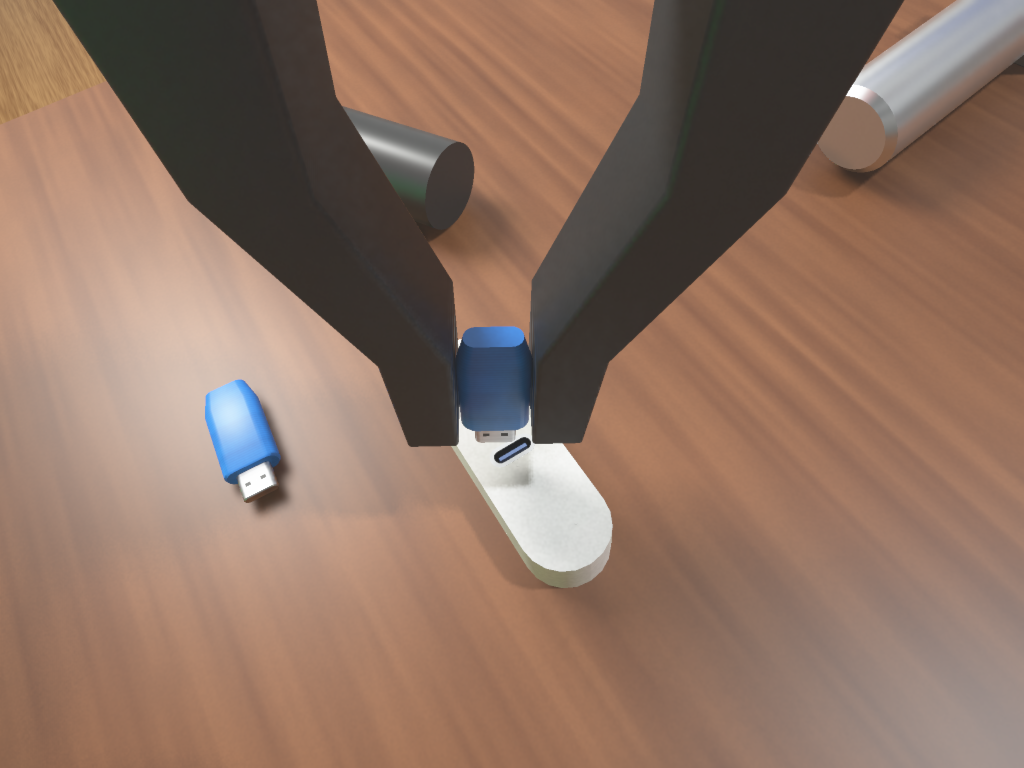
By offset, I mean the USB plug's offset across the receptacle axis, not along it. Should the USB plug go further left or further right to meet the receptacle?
right
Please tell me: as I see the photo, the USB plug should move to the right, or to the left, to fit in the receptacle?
To the right
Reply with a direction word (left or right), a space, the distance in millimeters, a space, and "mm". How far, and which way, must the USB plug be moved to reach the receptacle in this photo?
right 2.9 mm
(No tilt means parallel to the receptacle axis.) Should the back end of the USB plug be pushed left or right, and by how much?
Left, 6.7°
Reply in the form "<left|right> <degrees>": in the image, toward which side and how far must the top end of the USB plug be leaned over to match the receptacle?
left 6.7
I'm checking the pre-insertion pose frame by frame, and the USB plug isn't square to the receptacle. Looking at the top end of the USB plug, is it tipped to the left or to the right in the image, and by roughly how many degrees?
To the right, about 6.7°
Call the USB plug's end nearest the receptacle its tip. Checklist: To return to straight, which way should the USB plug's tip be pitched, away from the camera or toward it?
The tip should be pitched 2.3° away from the camera.
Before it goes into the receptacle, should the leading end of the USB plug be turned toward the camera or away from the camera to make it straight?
away
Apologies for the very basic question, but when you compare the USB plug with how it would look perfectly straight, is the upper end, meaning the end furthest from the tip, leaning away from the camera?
Yes
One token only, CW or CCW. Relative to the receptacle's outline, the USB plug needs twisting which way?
CCW
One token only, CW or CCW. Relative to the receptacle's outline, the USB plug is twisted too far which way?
CW
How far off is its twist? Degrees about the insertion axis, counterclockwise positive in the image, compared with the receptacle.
-29.1
